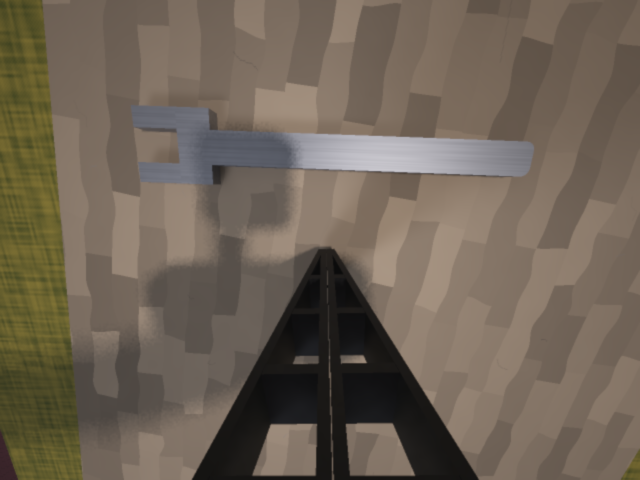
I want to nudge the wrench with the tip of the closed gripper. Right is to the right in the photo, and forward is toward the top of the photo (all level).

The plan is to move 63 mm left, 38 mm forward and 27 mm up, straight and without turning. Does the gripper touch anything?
No.
